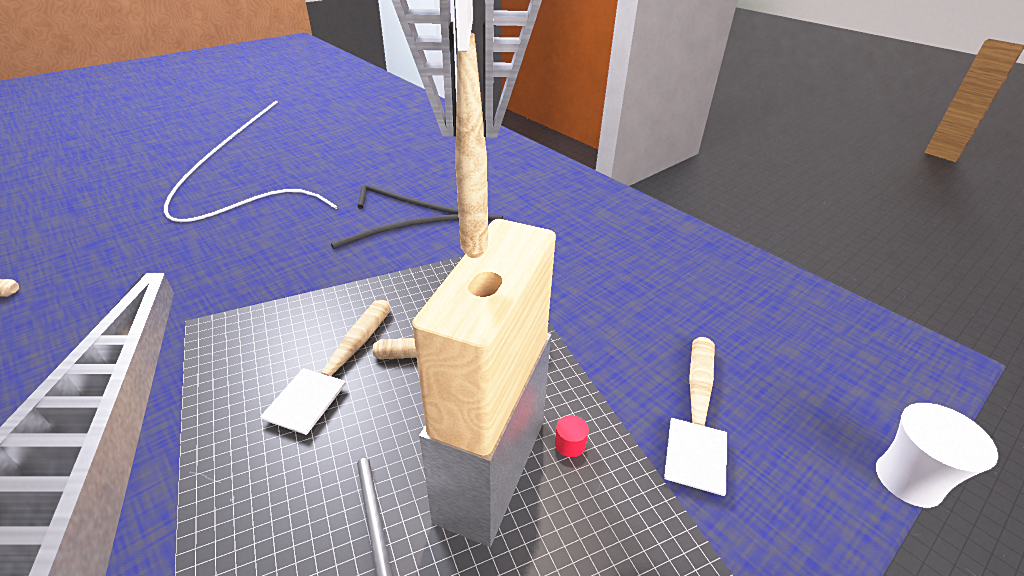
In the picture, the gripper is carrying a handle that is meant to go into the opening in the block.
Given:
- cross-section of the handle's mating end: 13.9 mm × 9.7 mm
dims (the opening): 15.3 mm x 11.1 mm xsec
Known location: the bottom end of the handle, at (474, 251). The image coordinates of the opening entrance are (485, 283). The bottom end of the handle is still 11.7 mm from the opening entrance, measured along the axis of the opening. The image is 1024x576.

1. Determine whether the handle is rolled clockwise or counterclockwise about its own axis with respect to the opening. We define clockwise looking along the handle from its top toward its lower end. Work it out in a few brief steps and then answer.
Across its lower end, its midline runs from (466, 251) to (483, 251)
Matched to the opening, that would run from (467, 249) to (482, 253)
So it's rolled about 22° counterclockwise
Answer: counterclockwise
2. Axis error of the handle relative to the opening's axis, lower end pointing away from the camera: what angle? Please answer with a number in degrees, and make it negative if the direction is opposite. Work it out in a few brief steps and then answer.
Lower end at (474, 251)
50 mm back along its center line: (469, 116)
If it were straight, that would be at (471, 114)
The difference has a component of 1.7 px closer to the camera
At about 1.25 px/mm, that's 1.7 / 1.25 = 1.4 mm
Its top leans asin(1.4 / 50) = 2° that way, so its lower end points farther from the camera
Answer: 2
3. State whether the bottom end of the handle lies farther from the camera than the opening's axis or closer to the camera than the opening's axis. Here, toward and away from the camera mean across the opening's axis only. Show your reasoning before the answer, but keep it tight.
Lower end at (474, 251), opening at (485, 283)
Gap along the axis ≈ 11.7 mm
Pushed straight in, it lands at (475, 277)
Its miss has a component of 7.0 px farther from the camera
Scale that way ≈ 1.66 px/mm
Offset = 7.0 / 1.66 = 4.2 mm
Answer: farther
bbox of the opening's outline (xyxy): [467, 271, 502, 296]
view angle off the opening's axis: 52 degrees
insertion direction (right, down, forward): [-0.02, 0.78, 0.63]
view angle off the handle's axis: 54 degrees
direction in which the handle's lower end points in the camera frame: [-0.01, 0.76, 0.65]
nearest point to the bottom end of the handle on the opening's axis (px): (485, 257)
